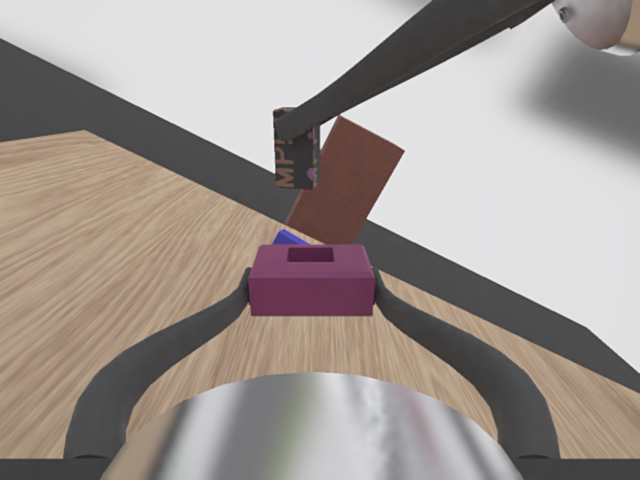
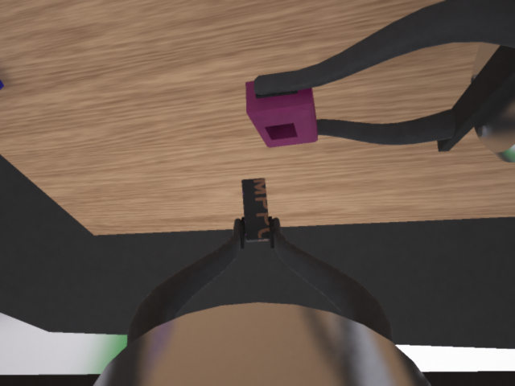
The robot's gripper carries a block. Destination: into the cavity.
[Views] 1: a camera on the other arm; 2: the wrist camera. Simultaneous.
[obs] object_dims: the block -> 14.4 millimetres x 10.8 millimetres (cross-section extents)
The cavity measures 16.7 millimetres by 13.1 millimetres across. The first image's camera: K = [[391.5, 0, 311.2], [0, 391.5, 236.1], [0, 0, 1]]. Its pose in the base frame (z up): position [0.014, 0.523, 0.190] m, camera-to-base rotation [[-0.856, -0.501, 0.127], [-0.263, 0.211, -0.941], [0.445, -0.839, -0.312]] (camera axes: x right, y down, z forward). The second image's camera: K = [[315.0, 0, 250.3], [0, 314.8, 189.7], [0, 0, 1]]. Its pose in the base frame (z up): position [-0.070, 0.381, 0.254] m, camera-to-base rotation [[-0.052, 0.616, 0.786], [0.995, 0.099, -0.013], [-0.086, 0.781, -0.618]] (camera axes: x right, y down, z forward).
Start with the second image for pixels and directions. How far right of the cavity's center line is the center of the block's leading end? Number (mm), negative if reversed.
-14.6
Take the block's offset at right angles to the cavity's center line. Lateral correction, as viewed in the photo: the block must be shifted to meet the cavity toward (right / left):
Right
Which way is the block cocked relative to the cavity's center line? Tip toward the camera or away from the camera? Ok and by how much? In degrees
0°
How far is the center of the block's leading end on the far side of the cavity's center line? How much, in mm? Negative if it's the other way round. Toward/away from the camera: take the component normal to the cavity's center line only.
+7.6
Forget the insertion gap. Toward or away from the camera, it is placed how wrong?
Too far away from the camera
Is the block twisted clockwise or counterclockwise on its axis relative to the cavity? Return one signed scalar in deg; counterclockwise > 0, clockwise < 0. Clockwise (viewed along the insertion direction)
-14
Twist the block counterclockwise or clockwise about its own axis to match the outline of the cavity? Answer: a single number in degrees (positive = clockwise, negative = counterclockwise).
-14
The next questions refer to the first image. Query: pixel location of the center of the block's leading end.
(298, 185)
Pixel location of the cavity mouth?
(310, 254)
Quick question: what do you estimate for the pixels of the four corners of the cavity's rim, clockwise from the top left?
(288, 247), (332, 247), (334, 261), (286, 261)
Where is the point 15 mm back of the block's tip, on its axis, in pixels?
(297, 145)
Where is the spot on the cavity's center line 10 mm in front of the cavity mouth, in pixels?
(310, 228)
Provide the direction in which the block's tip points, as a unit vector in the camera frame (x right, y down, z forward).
[0.00, 0.92, 0.39]
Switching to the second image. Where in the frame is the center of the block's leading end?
(253, 182)
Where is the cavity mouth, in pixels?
(281, 132)
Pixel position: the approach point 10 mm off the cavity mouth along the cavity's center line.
(282, 152)
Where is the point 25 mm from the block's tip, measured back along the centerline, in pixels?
(257, 234)
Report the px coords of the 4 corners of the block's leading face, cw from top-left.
(242, 179), (263, 177), (262, 184), (243, 186)
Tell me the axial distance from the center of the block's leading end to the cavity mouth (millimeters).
21.8 mm
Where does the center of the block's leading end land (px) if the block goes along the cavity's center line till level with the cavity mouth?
(251, 139)
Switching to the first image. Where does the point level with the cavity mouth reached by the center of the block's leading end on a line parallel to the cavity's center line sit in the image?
(299, 238)
